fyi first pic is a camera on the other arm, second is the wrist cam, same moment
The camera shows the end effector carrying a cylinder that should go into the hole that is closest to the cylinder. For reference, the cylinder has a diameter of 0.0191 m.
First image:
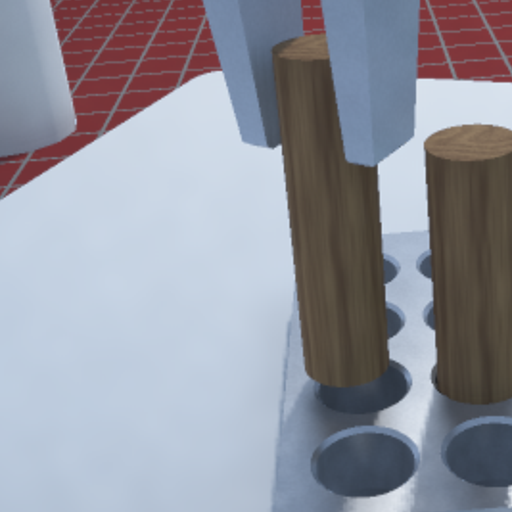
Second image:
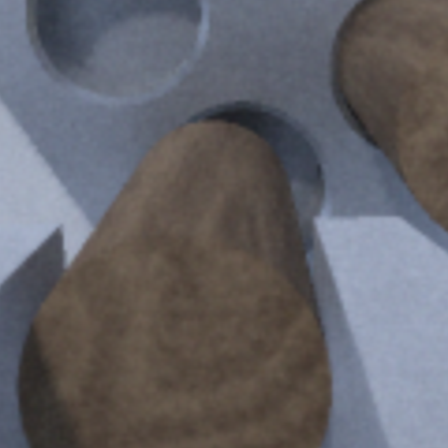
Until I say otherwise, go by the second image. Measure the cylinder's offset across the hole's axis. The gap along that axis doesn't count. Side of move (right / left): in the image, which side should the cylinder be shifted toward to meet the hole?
Right

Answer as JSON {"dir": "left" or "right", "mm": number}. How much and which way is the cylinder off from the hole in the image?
{"dir": "left", "mm": 3.7}

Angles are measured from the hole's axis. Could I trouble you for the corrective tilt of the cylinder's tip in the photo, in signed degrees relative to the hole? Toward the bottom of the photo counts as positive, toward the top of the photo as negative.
-2°
